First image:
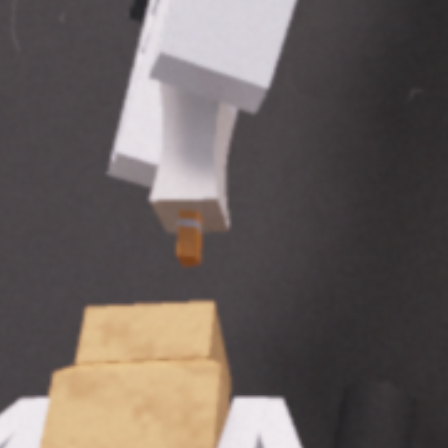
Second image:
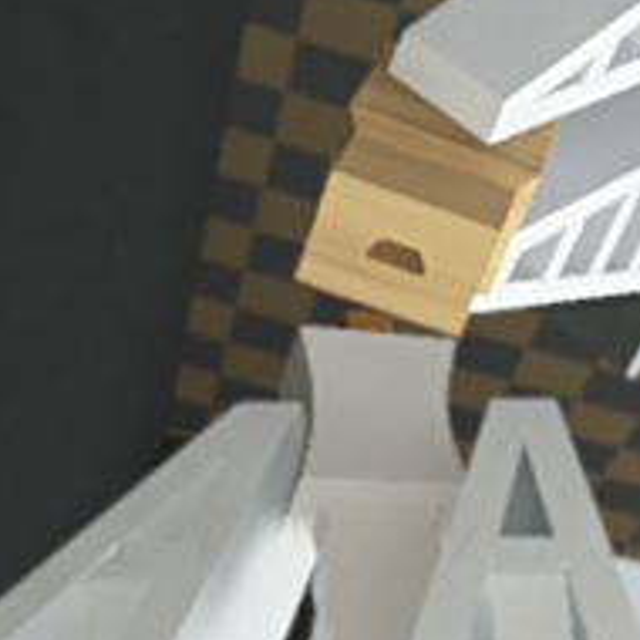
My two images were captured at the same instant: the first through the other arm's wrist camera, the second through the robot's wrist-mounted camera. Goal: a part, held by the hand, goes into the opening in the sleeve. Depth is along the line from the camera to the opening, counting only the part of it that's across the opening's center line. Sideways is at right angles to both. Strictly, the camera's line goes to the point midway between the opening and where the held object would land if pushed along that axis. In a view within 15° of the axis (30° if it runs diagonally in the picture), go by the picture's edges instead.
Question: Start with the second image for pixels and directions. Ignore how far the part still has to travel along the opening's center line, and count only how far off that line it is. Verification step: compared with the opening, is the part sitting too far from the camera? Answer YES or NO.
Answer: NO
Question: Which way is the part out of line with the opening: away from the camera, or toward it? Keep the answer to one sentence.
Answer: It is out of line toward the camera.
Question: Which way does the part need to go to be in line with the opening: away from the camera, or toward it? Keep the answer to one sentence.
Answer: It needs to go away from the camera.
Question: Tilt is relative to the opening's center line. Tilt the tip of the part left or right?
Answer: Right
